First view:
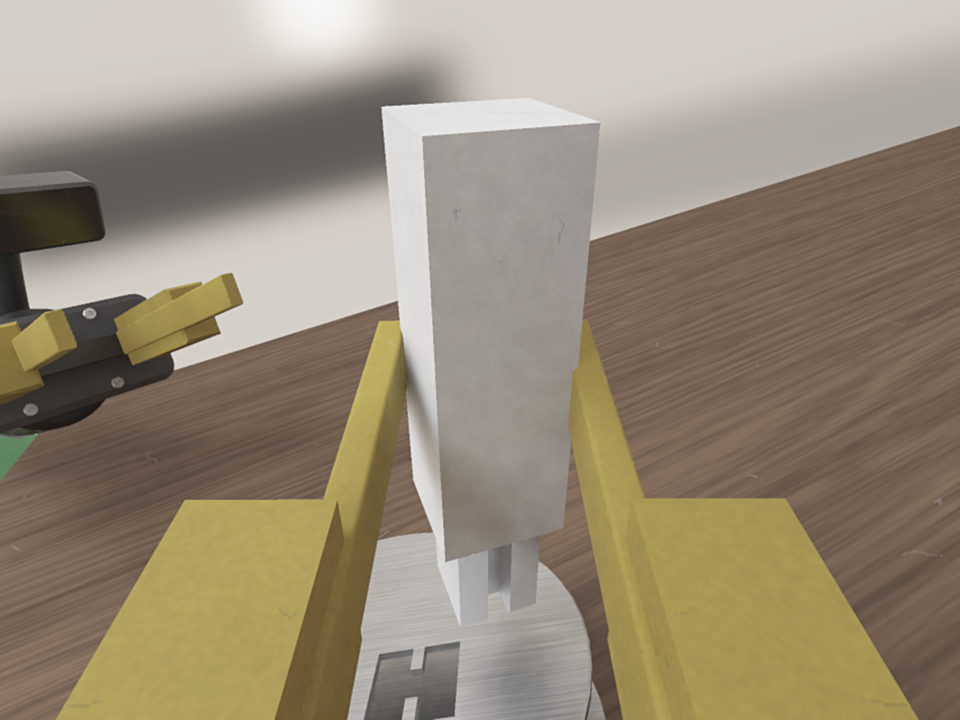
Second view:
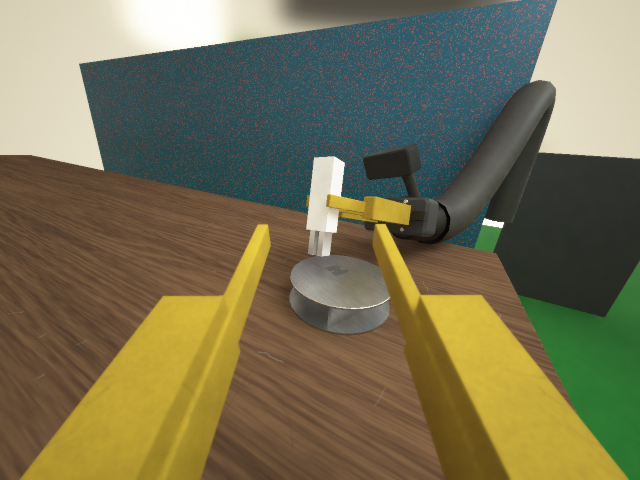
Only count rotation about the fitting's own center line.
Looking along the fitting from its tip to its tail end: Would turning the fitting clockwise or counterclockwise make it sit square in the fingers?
counterclockwise

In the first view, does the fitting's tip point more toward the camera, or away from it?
away
